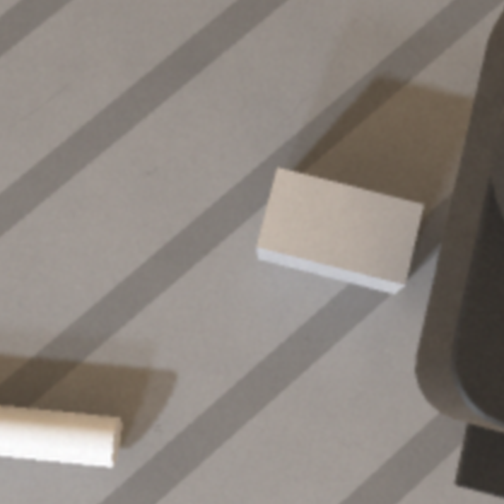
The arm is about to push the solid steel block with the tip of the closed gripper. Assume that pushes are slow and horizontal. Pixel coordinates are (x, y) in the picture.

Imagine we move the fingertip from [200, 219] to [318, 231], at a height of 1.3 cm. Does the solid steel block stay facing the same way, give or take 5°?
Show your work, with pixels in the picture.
In the picture, it goes mostly right.
The center of mass is at [337, 232].
The push's line passes through the center of mass.
Pushing right, through the center of mass, slides it with almost no turn.
Answer: Yes
